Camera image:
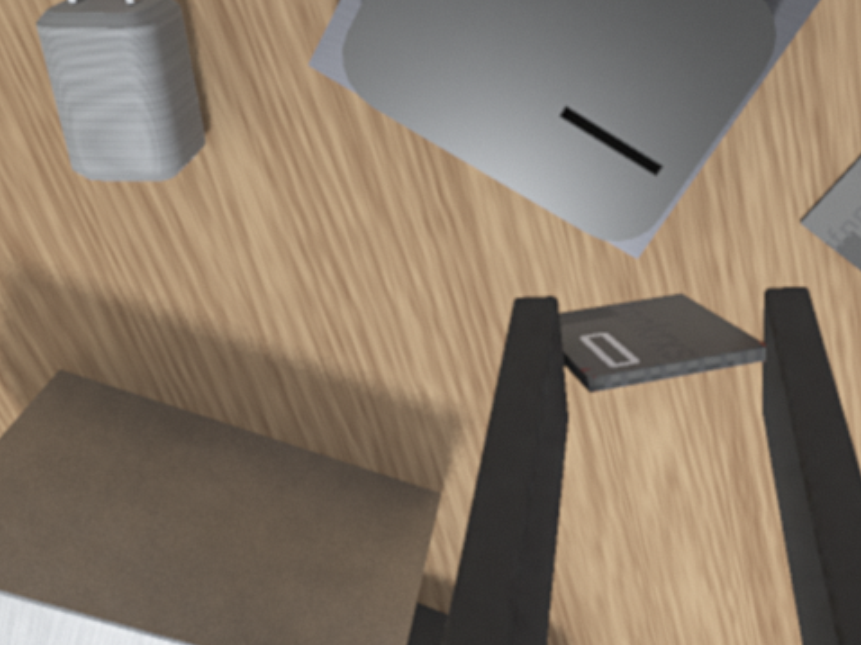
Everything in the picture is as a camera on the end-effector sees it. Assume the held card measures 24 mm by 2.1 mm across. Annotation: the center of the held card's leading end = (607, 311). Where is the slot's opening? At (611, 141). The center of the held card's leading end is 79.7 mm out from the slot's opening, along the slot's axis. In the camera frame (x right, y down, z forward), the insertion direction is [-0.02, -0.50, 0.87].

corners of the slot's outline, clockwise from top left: (565, 105), (663, 166), (656, 176), (558, 116)
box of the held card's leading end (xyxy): [529, 292, 682, 330]
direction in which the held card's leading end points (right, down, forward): [-0.32, -0.27, 0.91]
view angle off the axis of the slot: 18.5°
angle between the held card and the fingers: 23.3°
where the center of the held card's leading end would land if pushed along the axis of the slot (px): (611, 141)
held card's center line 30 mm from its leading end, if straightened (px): (605, 418)
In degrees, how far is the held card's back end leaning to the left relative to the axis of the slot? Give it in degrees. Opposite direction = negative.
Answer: -17.0
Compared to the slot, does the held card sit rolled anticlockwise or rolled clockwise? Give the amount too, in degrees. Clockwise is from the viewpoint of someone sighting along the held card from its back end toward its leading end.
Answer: anticlockwise, 35.5°
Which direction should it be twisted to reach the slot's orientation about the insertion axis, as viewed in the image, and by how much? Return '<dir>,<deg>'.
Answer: clockwise,35.5
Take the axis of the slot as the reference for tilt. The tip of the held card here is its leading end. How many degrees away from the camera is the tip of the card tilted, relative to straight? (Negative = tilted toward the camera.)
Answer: 13.9°
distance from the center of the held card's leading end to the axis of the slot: 0.1 mm
